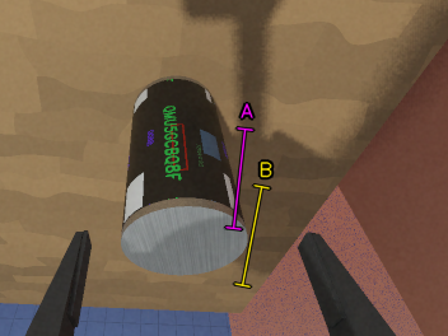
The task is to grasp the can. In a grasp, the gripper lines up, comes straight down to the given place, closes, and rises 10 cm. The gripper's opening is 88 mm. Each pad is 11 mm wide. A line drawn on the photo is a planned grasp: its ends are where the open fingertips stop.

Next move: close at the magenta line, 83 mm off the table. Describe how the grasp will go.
It slips out as the fingers close.
